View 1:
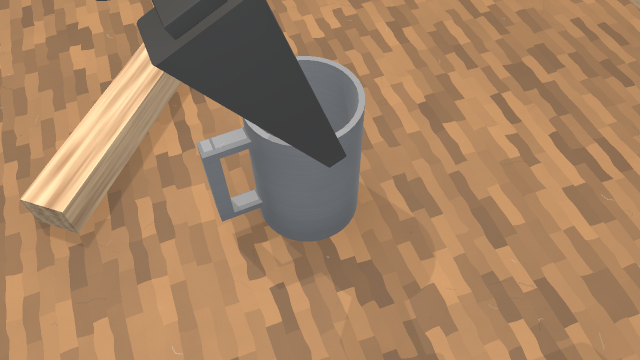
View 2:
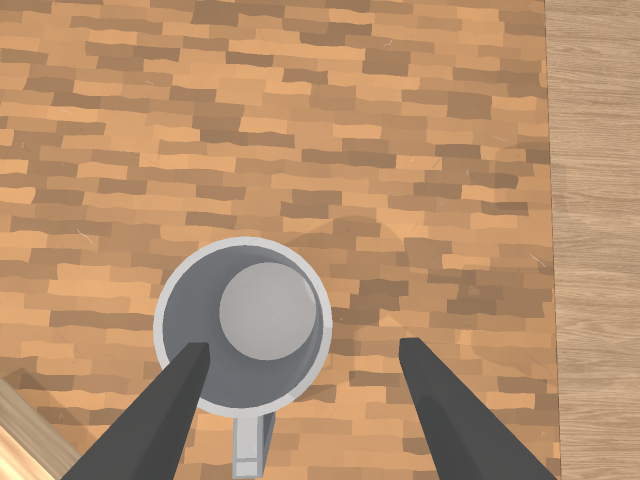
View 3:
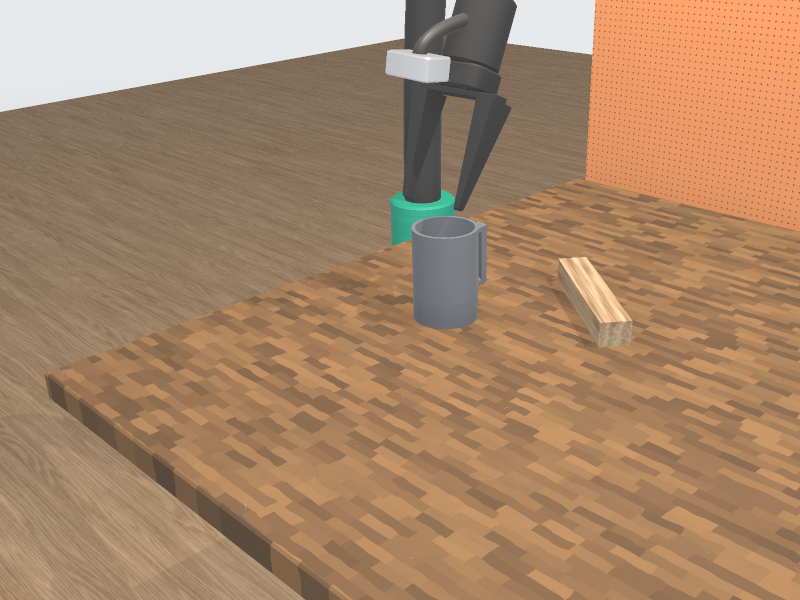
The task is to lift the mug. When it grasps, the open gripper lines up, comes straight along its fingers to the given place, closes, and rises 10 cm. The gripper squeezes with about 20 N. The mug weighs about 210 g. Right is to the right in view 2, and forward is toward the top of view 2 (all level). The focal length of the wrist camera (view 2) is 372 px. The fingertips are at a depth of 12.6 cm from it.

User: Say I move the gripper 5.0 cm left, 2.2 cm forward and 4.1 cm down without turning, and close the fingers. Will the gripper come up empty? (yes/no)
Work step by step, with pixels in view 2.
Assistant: Open fingertips: (121, 287) and (266, 284)
Their height above the table: 7.7 cm
Way in: clear.
The fingers overlap it by 2.6 cm from their tips.
Width at the pads: 0.9 cm
Once gripped, the pads press on it about 5° from head-on.
Weight: about 210 g
Center of mass: (260, 327)
The pads can hold that.
Answer: no

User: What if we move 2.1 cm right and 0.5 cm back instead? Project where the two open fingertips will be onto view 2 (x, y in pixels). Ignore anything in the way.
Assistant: (272, 365) and (460, 360)

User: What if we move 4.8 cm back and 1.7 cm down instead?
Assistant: (216, 479) and (390, 472)

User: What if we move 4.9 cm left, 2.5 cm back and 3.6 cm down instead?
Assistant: (111, 400) and (265, 395)

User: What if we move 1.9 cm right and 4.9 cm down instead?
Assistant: (277, 334) and (412, 331)

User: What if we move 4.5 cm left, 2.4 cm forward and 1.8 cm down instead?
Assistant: (106, 281) and (273, 279)

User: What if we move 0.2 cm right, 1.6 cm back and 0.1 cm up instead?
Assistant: (213, 403) and (407, 397)

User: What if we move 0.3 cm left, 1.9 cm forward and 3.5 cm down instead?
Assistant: (224, 292) and (370, 290)
